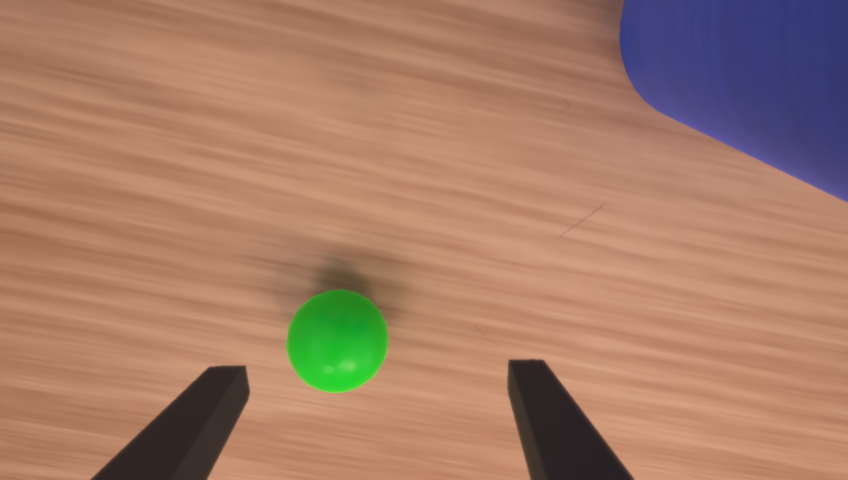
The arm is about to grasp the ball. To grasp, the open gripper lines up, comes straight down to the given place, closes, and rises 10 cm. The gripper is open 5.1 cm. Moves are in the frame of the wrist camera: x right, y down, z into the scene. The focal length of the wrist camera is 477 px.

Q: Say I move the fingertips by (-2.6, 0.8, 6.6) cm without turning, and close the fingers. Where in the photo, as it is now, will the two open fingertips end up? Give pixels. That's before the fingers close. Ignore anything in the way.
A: (242, 344) and (394, 340)

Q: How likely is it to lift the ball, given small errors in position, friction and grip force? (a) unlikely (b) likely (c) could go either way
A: b

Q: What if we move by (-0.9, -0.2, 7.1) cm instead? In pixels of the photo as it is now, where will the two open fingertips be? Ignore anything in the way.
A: (298, 314) and (446, 311)

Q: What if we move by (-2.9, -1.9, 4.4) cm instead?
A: (204, 267) and (381, 263)

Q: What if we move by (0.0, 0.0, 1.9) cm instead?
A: (278, 354) and (493, 350)

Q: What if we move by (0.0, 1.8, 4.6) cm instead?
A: (306, 393) and (480, 389)

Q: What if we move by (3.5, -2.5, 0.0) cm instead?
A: (426, 253) and (686, 247)

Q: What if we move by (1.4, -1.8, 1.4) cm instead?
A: (333, 279) and (559, 274)
